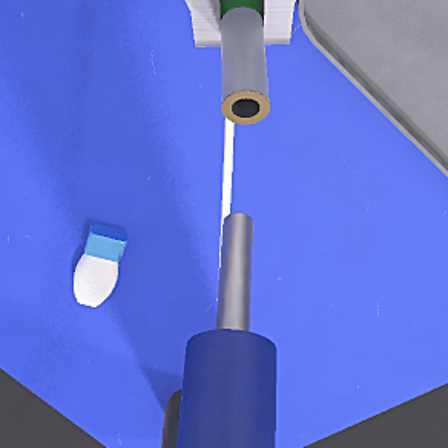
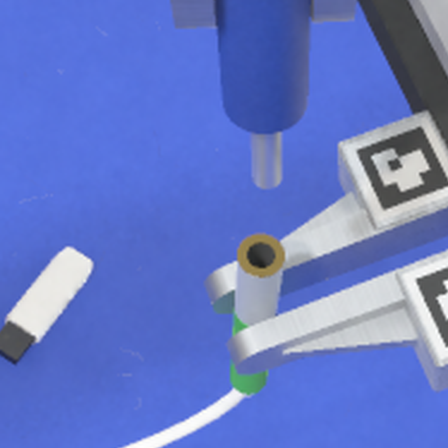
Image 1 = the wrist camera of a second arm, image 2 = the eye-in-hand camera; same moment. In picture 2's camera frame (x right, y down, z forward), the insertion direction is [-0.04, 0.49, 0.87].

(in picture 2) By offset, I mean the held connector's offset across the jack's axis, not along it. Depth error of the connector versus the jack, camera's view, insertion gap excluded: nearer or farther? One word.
farther
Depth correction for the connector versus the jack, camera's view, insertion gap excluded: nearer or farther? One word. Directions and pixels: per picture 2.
nearer
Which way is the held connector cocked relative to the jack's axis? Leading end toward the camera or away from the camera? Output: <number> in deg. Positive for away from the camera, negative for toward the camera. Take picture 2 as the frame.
-3
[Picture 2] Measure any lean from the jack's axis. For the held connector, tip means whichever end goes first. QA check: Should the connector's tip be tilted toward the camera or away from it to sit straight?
The tip should be tilted 3° away from the camera.
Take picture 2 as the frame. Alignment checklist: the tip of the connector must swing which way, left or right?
left
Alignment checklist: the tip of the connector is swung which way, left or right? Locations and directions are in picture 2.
right
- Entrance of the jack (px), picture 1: [245, 108]
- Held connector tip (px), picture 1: [238, 217]
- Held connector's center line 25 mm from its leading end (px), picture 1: [228, 409]
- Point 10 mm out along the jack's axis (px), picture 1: [248, 160]
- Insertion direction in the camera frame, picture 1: [-0.02, -0.76, 0.65]
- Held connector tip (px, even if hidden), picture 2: [267, 178]
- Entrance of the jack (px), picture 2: [261, 255]
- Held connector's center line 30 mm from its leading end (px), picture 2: [263, 35]
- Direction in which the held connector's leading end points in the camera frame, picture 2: [0.02, 0.54, 0.84]
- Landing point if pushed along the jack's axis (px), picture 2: [260, 245]
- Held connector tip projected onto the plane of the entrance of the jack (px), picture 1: [234, 105]
